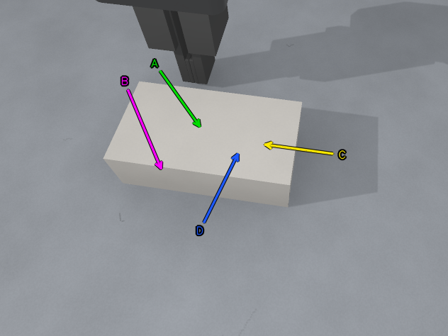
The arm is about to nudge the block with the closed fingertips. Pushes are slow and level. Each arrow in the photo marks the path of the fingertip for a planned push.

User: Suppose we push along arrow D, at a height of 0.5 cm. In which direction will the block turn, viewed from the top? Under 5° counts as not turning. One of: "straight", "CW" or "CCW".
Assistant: CCW
